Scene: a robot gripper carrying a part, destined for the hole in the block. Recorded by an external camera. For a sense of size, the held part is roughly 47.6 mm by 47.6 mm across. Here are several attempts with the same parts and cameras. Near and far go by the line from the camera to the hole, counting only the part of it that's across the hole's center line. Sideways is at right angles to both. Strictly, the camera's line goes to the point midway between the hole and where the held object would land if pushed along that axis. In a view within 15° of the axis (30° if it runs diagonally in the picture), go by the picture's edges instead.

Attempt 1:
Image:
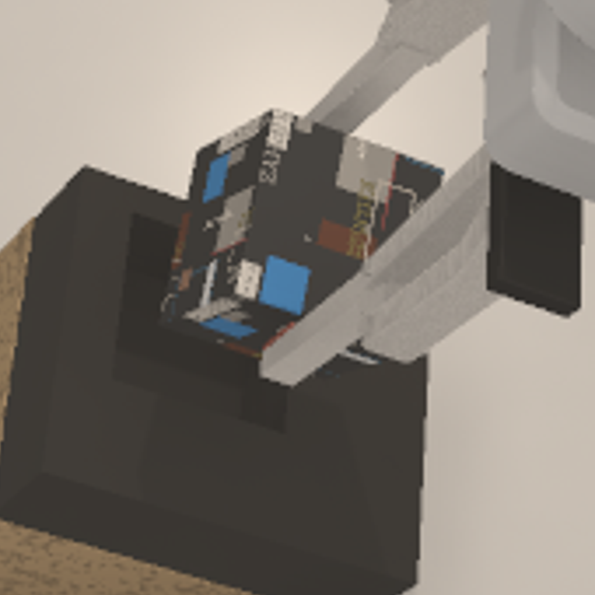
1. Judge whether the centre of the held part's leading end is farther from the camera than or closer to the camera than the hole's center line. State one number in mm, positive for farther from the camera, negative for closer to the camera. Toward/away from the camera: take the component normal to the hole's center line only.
1.4
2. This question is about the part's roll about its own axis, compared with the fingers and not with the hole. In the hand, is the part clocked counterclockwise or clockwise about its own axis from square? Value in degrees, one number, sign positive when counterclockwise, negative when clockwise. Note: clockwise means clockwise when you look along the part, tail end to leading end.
0.0
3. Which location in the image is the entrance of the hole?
(207, 321)

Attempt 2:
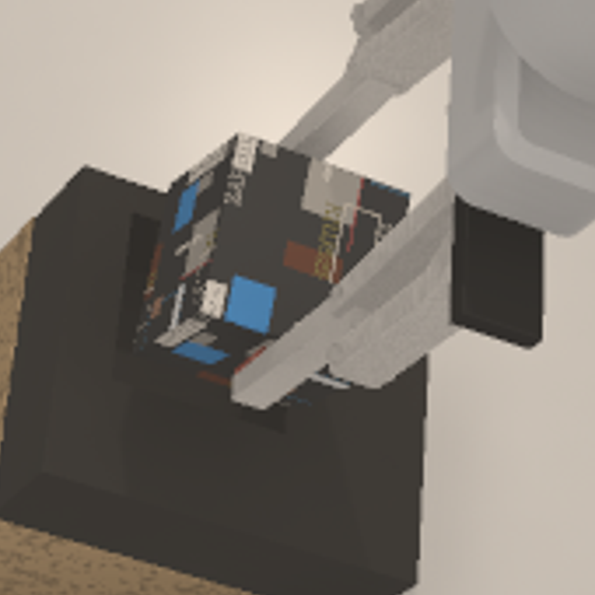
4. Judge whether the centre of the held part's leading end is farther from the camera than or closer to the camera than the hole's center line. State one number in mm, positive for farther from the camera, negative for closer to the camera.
-3.1
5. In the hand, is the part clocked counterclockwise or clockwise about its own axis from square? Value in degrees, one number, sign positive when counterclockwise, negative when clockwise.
-1.9
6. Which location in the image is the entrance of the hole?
(207, 321)

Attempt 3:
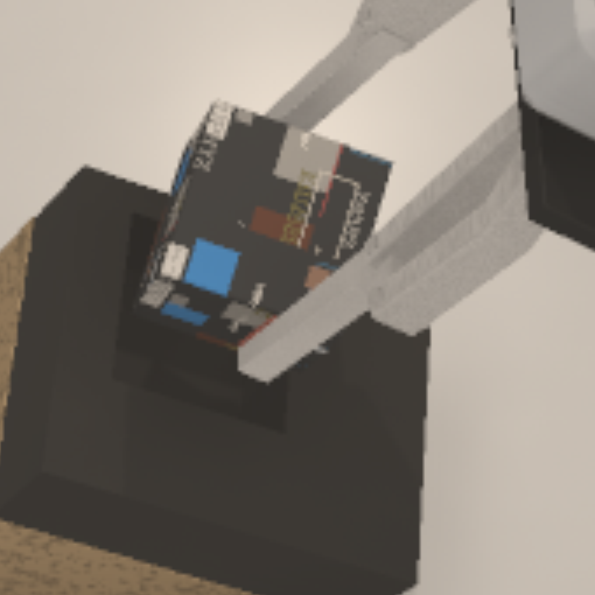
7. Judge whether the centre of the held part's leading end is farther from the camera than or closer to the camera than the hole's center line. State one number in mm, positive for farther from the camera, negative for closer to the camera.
12.3
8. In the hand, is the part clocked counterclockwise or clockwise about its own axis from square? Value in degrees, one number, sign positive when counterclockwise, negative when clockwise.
-11.6
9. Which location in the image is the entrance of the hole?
(207, 321)

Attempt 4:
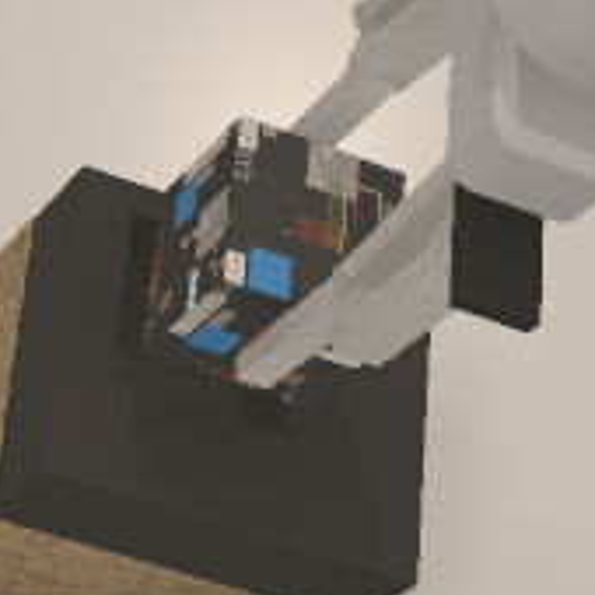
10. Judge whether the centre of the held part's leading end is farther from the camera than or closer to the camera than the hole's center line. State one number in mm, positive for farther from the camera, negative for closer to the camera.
0.0
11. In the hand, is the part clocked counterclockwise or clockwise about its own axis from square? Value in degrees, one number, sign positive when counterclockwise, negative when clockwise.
0.0
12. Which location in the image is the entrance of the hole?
(207, 321)

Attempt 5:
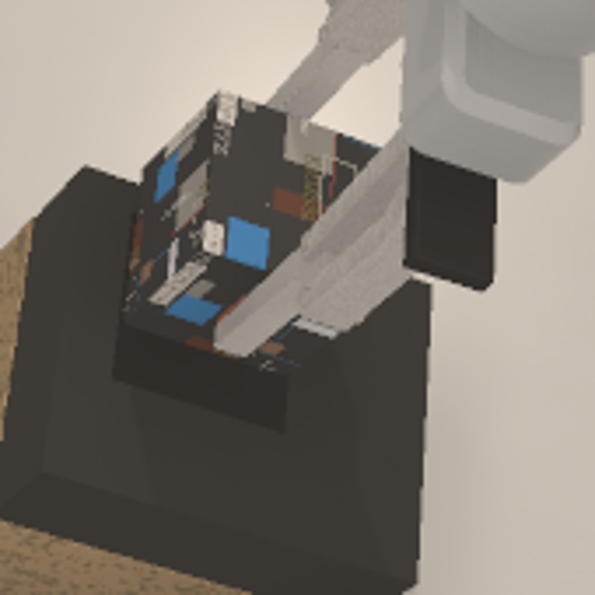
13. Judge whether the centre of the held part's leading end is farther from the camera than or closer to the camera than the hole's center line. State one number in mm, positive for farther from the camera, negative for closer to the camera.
9.3
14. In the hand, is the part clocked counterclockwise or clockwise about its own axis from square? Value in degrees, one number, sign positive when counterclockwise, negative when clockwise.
0.0
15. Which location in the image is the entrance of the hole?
(207, 321)

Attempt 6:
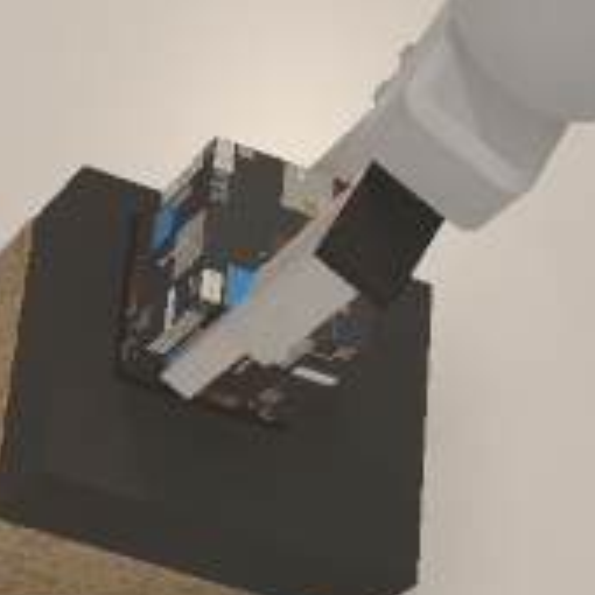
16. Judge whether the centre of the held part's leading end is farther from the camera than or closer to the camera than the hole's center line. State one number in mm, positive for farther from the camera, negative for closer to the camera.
-0.1
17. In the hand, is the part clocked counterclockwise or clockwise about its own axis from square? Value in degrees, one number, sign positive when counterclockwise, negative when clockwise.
24.4
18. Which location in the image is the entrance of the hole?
(207, 321)

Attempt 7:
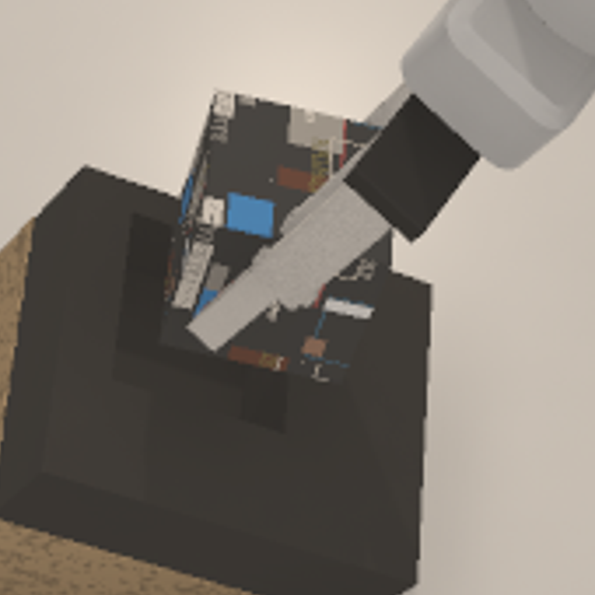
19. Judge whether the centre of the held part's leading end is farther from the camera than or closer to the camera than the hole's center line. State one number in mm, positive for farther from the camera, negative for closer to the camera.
2.5
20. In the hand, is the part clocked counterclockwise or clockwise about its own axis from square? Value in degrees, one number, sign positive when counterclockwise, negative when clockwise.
25.4
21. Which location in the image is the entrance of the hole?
(207, 321)

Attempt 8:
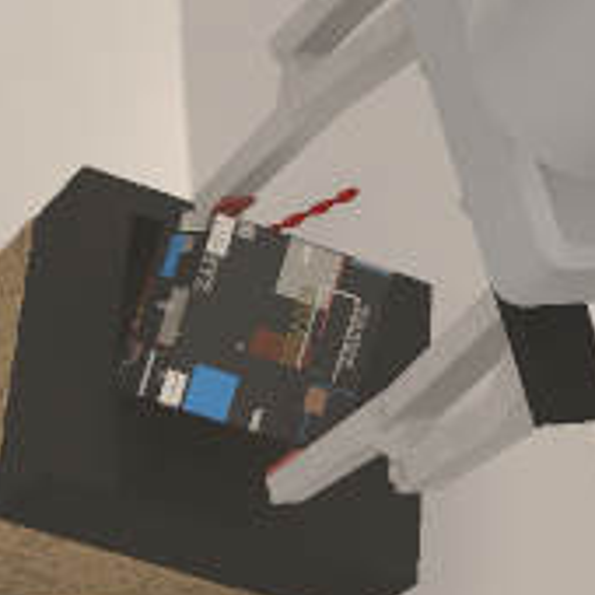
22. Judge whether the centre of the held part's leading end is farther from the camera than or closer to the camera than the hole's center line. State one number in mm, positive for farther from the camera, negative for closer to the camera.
-6.5
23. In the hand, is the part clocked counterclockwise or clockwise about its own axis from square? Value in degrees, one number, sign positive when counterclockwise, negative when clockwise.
-26.3
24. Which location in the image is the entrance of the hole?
(207, 321)
